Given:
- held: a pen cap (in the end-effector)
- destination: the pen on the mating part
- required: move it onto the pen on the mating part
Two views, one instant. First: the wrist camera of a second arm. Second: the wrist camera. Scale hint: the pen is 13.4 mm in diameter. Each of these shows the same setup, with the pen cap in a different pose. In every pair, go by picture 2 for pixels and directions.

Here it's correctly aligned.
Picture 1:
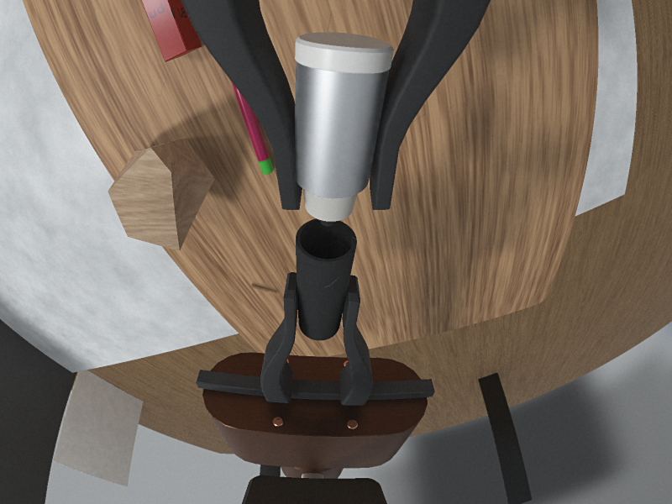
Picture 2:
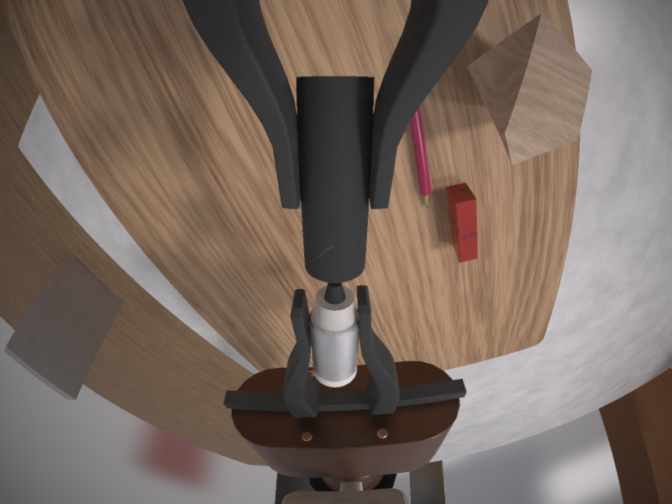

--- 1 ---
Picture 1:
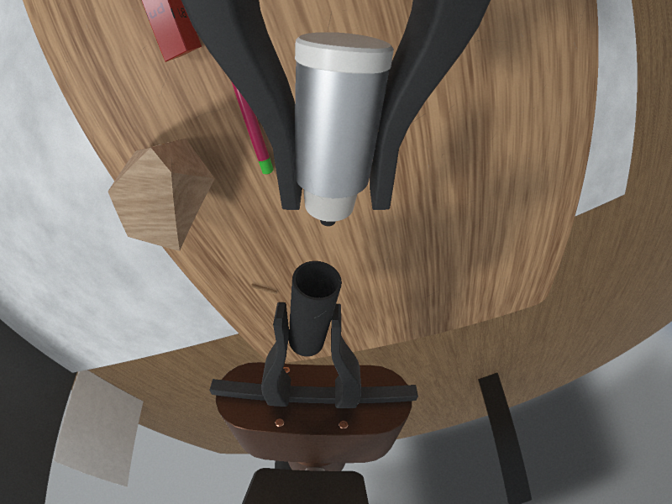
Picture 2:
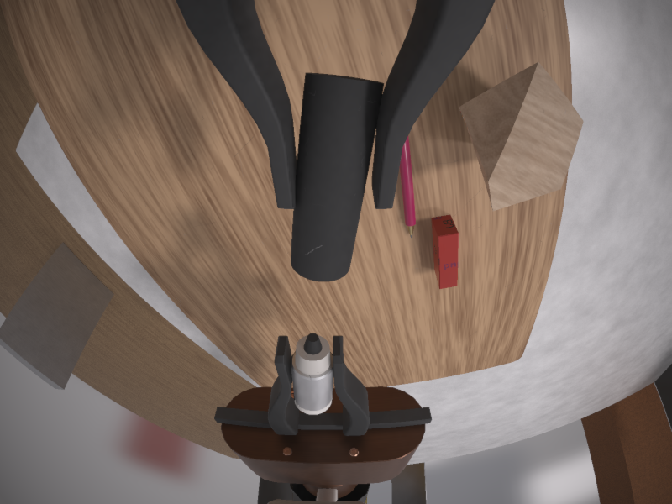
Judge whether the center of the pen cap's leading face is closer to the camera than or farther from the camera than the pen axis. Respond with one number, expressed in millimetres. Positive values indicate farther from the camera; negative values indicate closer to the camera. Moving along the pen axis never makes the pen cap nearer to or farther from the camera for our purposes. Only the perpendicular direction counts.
+2.4

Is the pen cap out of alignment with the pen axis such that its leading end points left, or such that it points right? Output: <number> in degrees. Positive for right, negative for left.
-4.1

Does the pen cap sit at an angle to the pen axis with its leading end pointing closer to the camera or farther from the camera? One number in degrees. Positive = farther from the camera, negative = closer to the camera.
+1.1

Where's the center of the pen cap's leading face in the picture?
(320, 262)

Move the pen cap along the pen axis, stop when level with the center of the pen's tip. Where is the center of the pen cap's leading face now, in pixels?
(318, 332)

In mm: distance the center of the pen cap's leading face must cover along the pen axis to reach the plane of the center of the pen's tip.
30.2 mm

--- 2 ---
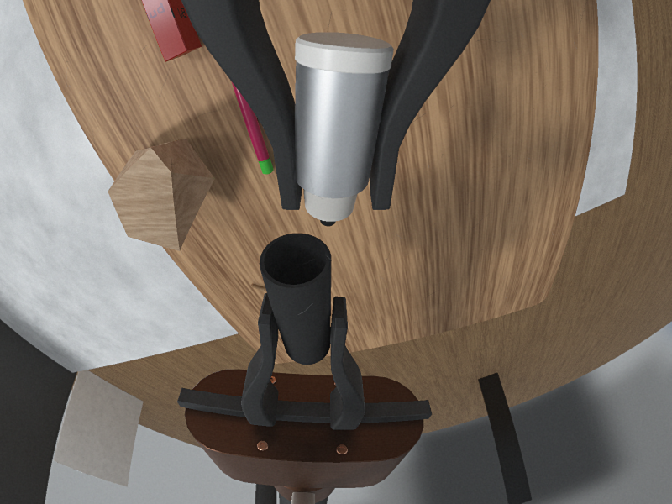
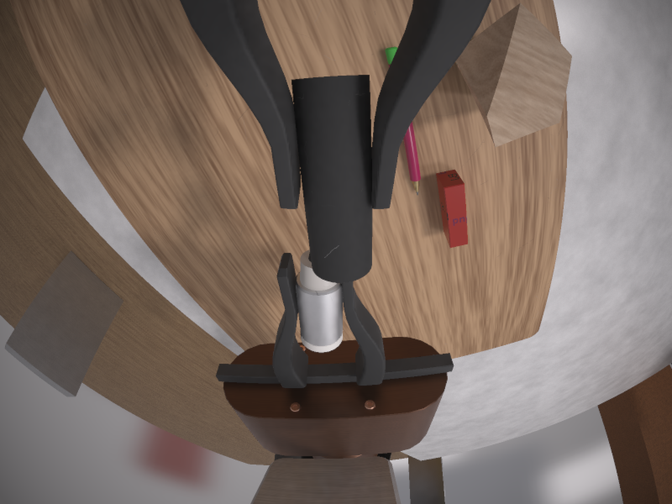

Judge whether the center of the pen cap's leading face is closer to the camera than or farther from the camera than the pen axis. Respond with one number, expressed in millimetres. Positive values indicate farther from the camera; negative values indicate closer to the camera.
-12.7

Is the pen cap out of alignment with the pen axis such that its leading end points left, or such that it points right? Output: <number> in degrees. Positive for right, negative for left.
+3.5

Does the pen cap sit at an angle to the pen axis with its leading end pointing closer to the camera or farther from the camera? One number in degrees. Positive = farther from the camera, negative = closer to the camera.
-0.2

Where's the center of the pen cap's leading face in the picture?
(342, 264)

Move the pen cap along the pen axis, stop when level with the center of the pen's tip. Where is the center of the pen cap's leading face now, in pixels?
(341, 266)

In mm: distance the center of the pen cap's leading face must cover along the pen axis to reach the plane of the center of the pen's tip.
0.7 mm

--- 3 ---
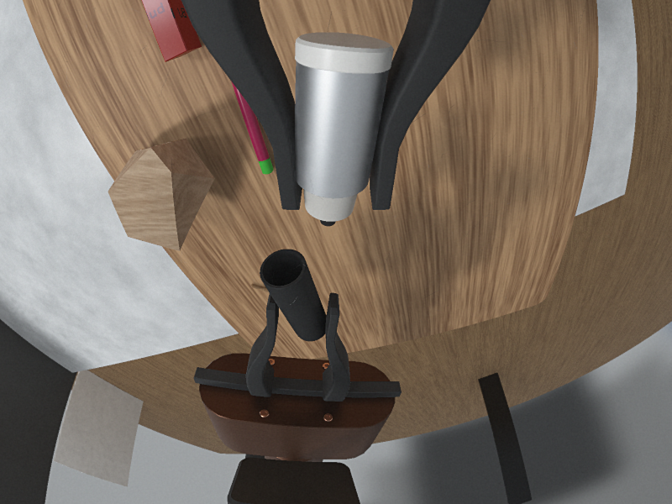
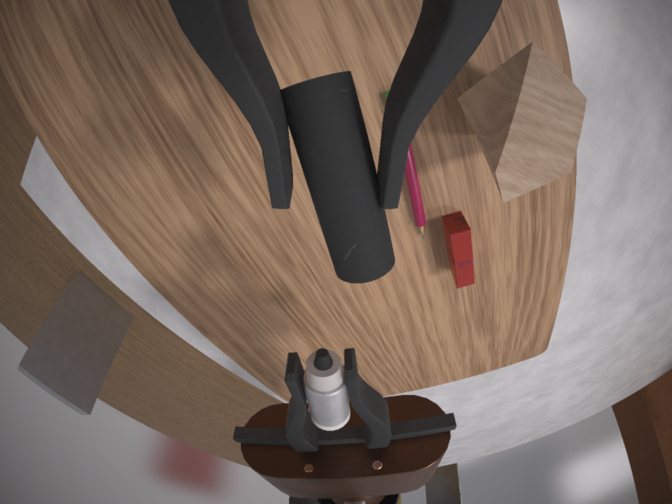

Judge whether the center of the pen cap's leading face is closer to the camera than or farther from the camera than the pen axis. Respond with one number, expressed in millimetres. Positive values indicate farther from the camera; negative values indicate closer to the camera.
+6.3

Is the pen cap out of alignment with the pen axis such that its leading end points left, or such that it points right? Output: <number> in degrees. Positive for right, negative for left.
+12.4

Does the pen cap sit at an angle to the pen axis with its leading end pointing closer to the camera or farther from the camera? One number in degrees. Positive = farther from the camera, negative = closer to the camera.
-3.3

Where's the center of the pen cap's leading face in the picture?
(365, 265)

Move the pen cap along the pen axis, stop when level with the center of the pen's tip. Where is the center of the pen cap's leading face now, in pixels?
(364, 336)

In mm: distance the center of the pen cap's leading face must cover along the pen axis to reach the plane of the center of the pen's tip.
30.0 mm
